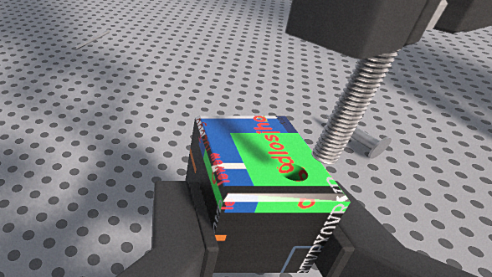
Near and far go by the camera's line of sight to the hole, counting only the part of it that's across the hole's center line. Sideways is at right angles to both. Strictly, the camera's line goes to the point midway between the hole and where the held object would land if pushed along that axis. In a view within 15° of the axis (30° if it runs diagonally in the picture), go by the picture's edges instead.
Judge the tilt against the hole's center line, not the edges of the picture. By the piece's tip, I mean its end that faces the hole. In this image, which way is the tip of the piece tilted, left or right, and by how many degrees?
Left, 2.2 degrees
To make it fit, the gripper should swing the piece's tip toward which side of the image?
Right
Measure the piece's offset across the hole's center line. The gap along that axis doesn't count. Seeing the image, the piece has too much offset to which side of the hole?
The right
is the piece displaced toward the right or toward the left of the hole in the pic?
toward the right
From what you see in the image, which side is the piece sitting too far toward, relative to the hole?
The right
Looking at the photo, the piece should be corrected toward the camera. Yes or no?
No
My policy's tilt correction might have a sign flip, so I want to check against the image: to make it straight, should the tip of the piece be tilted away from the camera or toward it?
The tip should be tilted away from the camera.
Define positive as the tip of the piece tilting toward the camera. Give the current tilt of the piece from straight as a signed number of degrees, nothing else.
4.5
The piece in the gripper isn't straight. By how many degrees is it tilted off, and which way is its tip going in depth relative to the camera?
4.5°, tip toward the camera
